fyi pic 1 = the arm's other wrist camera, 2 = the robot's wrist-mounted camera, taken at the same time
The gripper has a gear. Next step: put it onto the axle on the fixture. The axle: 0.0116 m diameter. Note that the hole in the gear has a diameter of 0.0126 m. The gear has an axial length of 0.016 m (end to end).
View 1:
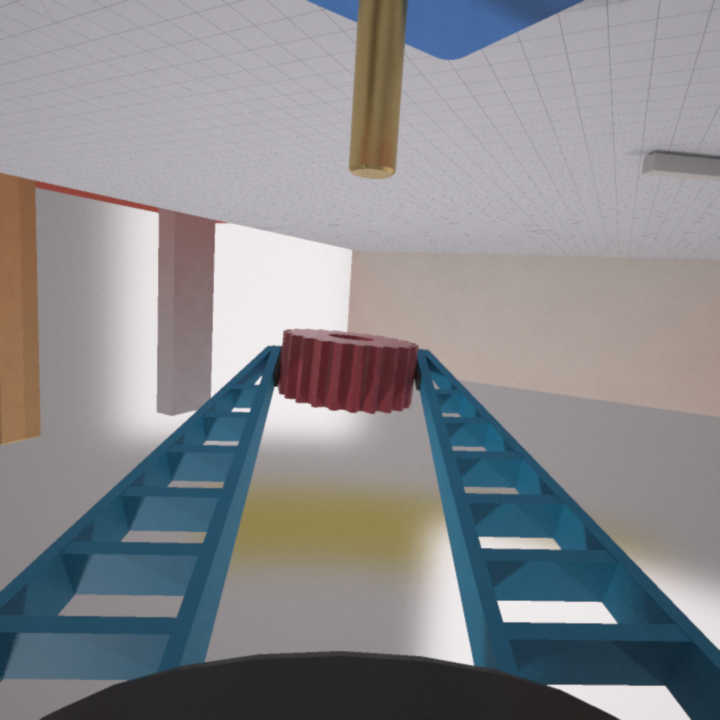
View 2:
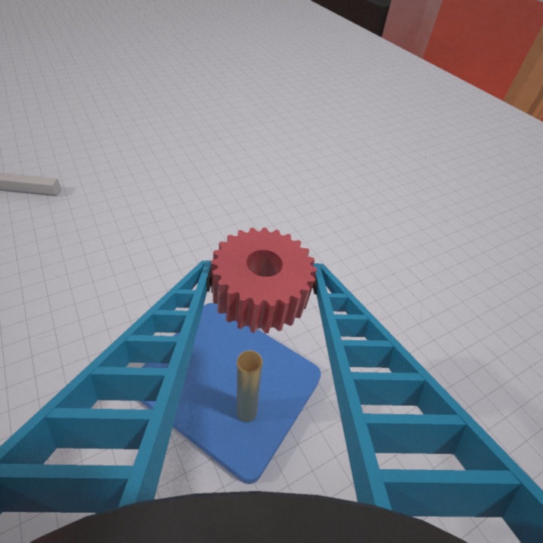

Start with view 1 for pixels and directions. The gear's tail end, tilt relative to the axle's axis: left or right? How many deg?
3° left
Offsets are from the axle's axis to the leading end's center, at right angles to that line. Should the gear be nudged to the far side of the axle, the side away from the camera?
No
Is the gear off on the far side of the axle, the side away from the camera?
Yes
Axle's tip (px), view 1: [371, 174]
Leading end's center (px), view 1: [351, 337]
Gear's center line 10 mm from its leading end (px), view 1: [347, 373]
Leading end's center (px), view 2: [260, 292]
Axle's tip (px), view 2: [249, 360]
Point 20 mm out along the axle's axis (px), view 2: [251, 337]
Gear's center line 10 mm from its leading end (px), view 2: [262, 274]
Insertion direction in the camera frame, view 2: [-0.07, 0.66, 0.75]
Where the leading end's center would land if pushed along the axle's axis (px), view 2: [255, 347]
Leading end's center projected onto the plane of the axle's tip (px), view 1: [361, 179]
